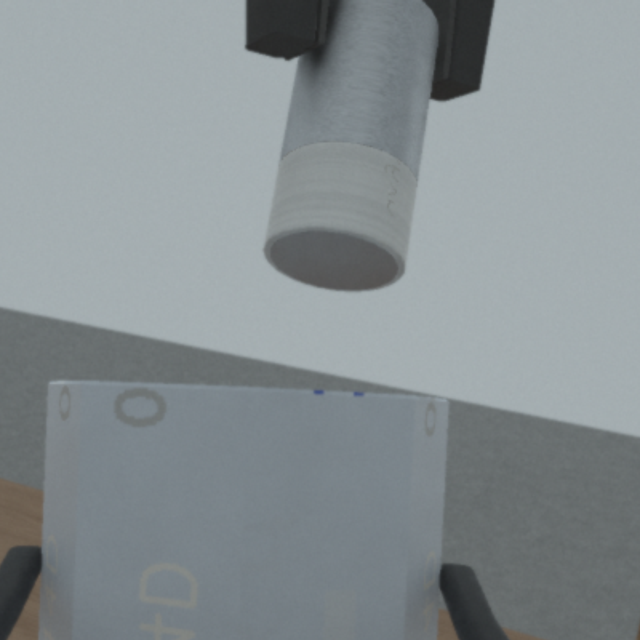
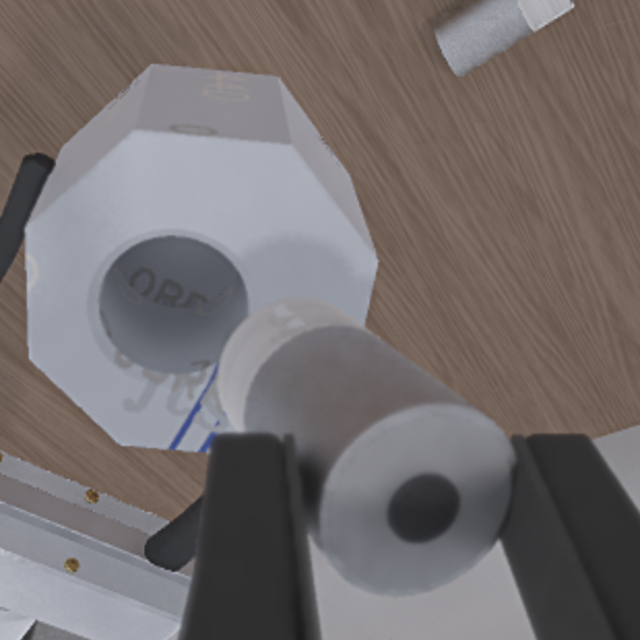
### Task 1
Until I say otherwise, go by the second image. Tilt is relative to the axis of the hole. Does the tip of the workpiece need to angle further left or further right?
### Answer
Further right
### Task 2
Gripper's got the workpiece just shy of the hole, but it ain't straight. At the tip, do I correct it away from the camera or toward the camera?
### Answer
Toward
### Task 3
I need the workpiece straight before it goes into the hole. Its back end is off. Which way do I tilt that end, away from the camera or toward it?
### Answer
Away from the camera.
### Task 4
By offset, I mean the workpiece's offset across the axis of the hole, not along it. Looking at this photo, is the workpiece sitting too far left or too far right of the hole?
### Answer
It's sitting too far right.
